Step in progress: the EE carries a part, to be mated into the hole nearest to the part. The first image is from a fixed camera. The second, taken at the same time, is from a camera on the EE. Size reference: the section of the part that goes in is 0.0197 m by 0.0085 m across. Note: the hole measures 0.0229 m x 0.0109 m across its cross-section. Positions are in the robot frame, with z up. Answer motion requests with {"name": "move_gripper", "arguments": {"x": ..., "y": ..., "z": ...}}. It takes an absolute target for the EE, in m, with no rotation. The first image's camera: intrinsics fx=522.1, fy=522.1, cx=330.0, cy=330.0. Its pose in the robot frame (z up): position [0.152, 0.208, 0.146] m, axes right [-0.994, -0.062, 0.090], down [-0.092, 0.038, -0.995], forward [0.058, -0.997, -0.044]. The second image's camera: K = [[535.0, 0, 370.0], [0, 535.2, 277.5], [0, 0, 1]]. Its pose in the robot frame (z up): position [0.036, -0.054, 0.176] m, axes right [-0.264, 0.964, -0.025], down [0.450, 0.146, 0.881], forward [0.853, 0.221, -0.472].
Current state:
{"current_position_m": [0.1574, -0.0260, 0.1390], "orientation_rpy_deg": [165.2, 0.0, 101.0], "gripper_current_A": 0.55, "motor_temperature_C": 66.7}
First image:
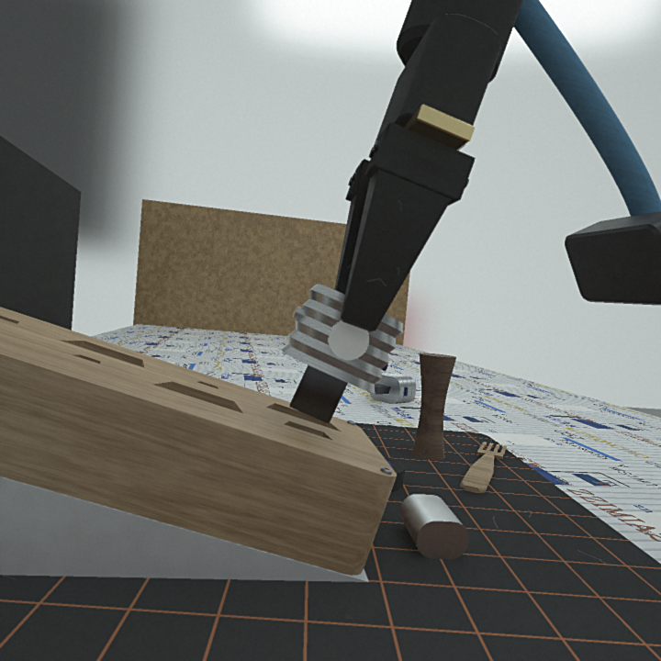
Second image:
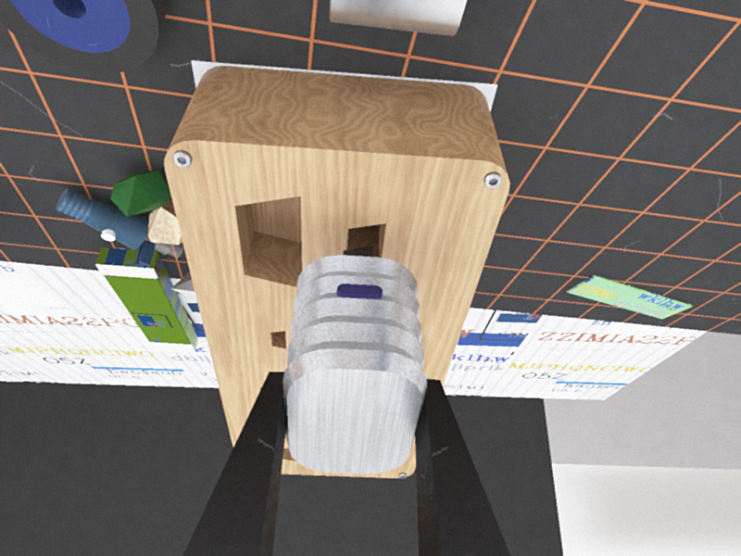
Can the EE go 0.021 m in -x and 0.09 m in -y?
{"name": "move_gripper", "arguments": {"x": 0.1364, "y": -0.1160, "z": 0.1390}}
